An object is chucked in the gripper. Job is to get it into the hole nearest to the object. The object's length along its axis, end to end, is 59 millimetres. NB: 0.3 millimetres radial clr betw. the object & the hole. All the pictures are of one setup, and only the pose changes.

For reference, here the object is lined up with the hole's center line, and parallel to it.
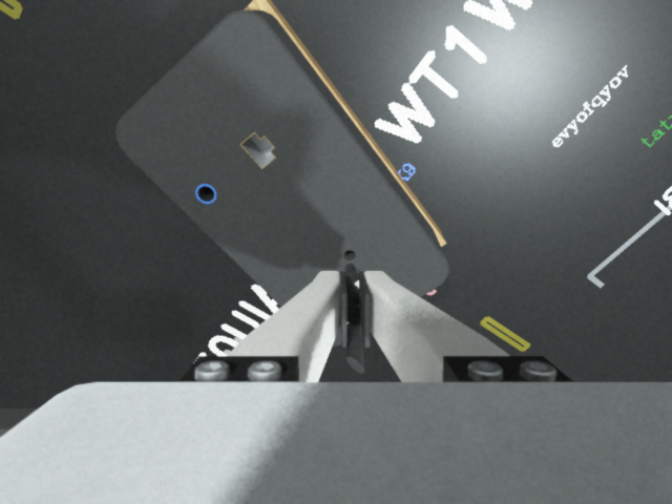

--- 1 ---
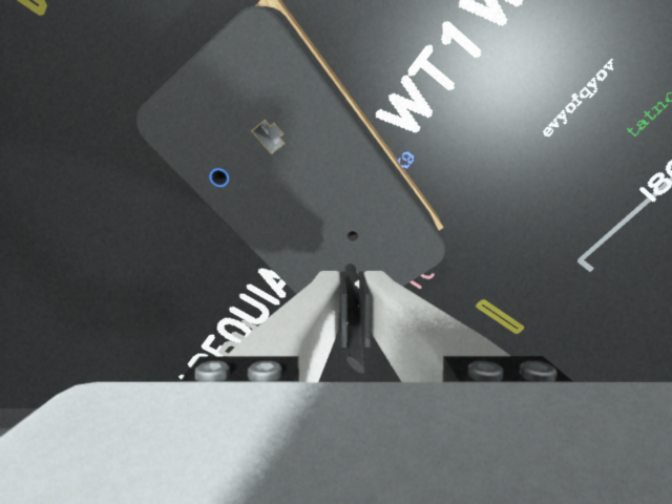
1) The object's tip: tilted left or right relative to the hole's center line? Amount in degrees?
0°

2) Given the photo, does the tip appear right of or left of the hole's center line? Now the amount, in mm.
left, 1.9 mm

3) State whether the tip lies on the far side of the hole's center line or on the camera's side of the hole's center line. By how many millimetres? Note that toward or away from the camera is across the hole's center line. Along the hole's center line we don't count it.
far side, 1.2 mm

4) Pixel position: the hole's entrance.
(352, 236)

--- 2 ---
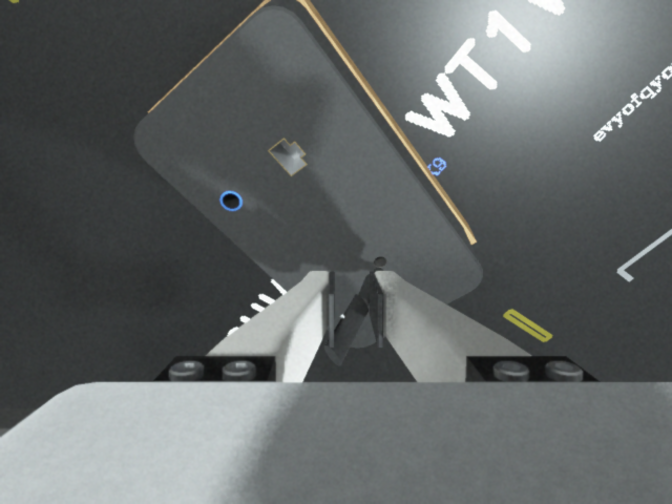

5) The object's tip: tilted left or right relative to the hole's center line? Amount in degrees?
right, 17°

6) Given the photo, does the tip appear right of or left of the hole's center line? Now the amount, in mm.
left, 1.1 mm

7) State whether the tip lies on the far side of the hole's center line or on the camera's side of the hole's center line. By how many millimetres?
far side, 2.2 mm

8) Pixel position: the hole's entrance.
(380, 262)

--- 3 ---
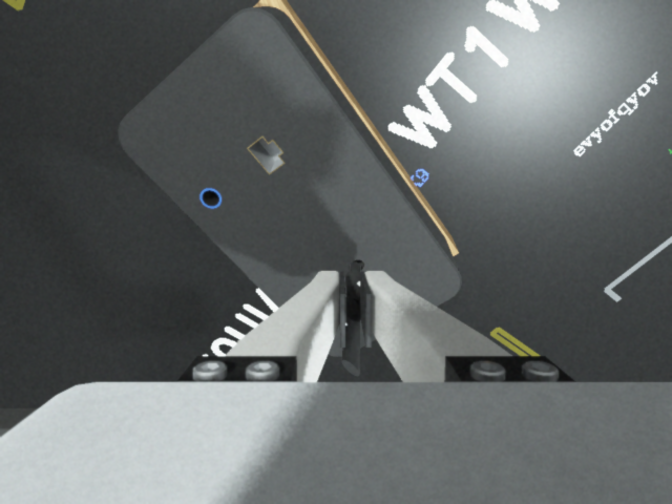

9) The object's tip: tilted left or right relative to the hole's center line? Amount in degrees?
right, 2°

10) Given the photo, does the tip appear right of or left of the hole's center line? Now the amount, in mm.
left, 1.4 mm

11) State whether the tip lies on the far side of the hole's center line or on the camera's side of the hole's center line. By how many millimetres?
camera's side, 0.8 mm

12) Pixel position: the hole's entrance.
(358, 265)
